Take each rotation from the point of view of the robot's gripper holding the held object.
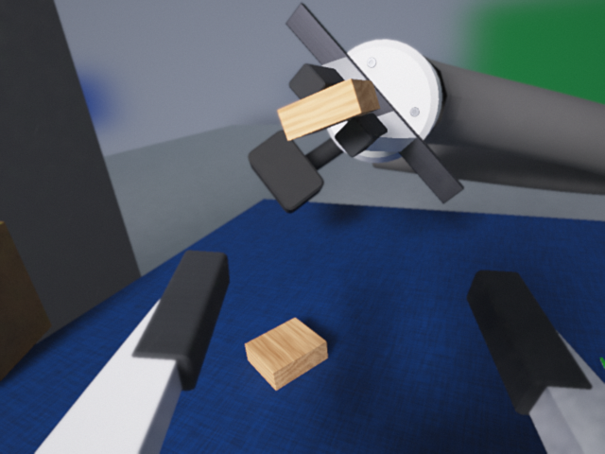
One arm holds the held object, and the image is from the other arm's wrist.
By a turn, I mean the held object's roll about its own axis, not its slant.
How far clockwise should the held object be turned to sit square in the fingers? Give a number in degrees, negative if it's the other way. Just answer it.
+24
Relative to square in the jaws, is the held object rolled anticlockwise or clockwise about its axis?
Anticlockwise
